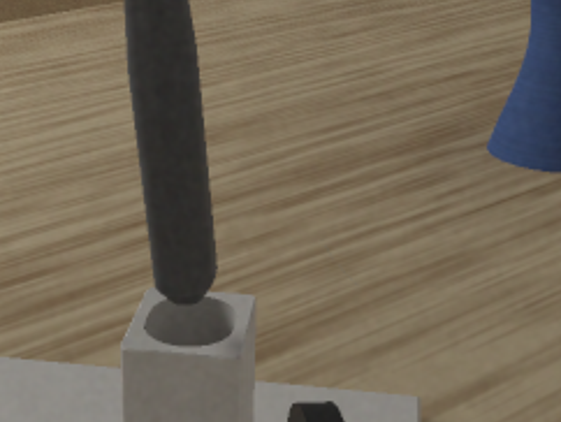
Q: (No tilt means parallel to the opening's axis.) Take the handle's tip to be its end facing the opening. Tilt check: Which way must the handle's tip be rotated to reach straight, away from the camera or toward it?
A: The tip must be rotated 5.5° toward the camera.
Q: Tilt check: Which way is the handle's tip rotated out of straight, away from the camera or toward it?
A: The tip is rotated 5.5° away from the camera.
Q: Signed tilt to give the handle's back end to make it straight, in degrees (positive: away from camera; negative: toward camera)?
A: +5.5°
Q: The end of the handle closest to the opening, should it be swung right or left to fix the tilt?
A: It should be swung left.
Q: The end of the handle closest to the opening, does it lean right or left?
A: It leans right.
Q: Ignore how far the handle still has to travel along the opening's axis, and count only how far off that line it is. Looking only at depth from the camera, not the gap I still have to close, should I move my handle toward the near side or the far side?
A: Toward the far side.
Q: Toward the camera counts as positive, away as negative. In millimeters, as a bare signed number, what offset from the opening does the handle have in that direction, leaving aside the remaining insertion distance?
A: 3.3
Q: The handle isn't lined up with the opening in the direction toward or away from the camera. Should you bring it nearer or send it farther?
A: Farther
